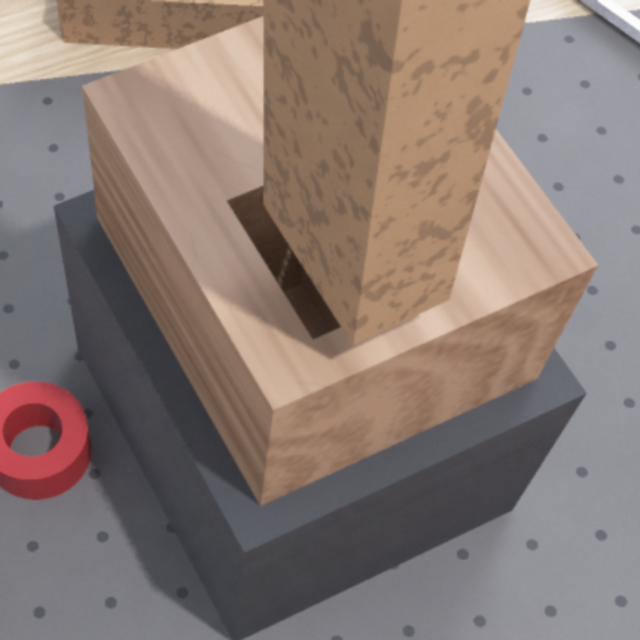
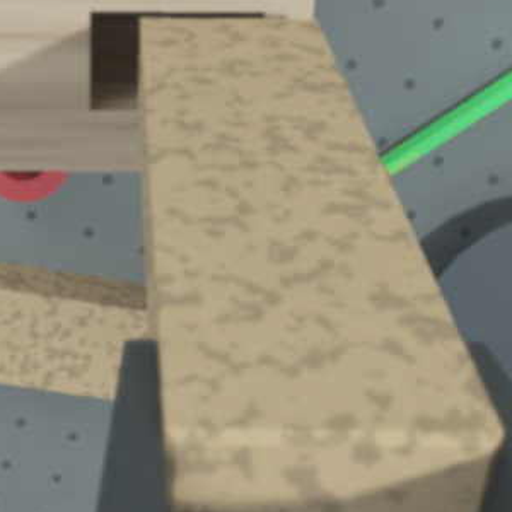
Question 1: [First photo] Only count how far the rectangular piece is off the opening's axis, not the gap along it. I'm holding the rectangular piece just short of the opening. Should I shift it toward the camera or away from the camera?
I should shift it away from the camera.
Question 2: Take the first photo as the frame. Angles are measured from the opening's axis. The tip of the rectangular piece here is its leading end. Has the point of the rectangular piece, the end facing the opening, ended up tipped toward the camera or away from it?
Away from it
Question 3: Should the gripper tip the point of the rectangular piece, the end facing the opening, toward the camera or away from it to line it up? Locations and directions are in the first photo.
Toward the camera
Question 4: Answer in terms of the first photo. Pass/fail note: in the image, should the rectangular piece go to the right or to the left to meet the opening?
To the left
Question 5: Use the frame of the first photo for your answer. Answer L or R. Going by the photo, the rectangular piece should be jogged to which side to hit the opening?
L
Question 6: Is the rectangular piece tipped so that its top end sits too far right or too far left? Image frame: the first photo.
left
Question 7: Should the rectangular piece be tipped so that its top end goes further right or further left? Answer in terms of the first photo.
right
